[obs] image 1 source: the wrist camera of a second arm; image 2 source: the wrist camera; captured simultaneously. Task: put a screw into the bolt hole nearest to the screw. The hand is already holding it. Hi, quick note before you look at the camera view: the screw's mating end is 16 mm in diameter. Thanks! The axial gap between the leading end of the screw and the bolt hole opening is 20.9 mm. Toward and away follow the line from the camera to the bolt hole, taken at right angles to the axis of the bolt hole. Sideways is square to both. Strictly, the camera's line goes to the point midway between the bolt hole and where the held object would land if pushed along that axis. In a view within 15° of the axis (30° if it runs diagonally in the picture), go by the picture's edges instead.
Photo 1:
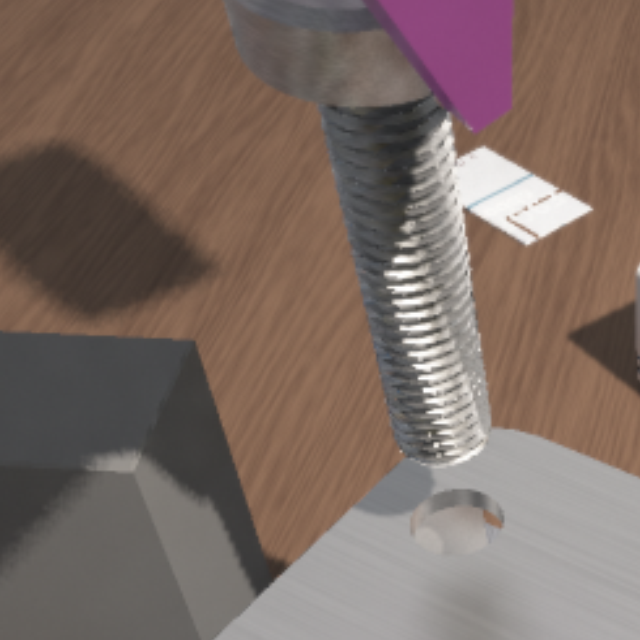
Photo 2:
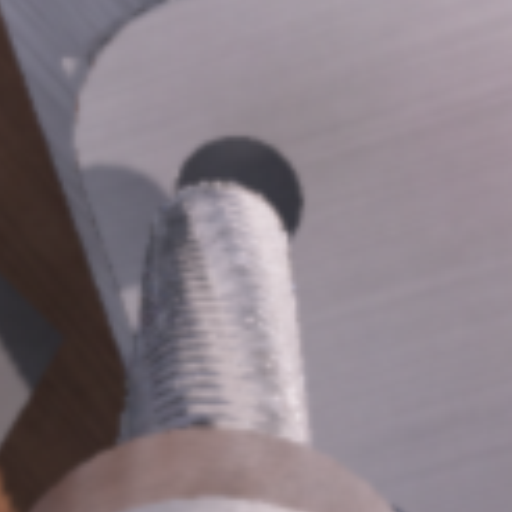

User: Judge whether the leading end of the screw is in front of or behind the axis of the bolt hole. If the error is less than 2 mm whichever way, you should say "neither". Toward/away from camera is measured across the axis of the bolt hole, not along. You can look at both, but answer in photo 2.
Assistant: neither

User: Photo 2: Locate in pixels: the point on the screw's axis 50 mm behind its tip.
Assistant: (214, 473)

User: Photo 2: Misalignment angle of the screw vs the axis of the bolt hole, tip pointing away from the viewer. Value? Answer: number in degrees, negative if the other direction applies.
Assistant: -2

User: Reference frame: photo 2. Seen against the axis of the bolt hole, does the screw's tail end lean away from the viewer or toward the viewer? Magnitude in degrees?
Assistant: away, 2°

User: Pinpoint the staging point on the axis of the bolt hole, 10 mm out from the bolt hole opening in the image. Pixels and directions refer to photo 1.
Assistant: (450, 480)

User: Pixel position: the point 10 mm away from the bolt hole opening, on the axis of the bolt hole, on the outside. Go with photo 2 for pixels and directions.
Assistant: (228, 222)

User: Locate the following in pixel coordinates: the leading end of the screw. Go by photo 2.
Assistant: (217, 248)

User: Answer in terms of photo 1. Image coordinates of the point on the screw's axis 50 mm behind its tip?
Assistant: (398, 183)

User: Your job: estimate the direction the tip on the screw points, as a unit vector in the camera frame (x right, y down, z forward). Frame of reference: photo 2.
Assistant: [0.00, -0.11, 0.99]

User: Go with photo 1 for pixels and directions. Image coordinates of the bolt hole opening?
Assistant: (456, 521)

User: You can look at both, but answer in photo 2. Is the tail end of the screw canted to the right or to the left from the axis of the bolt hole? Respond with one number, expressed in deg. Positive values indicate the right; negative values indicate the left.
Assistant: 8

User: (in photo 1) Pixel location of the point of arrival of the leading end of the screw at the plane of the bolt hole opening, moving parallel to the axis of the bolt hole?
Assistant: (457, 521)

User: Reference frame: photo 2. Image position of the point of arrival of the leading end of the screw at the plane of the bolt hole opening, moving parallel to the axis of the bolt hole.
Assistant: (236, 200)

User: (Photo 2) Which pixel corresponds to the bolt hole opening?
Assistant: (237, 200)

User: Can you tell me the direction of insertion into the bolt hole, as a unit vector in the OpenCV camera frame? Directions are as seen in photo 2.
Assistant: [0.11, -0.03, 0.99]

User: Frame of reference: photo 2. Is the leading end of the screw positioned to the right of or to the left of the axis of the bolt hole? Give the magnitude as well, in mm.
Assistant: left, 0.1 mm

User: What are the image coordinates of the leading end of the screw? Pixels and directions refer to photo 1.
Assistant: (443, 431)
